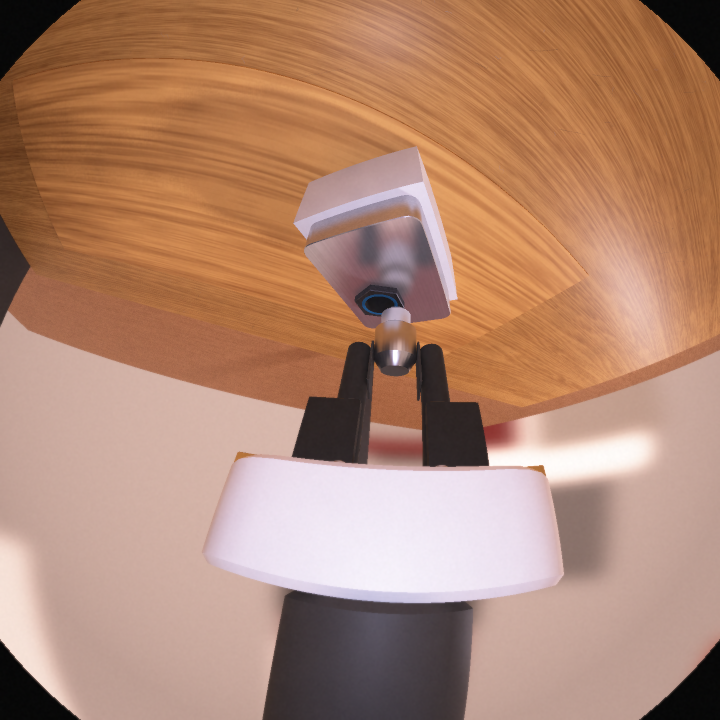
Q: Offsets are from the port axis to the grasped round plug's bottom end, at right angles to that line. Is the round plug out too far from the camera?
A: Yes

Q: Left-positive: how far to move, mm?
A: 10.3 mm
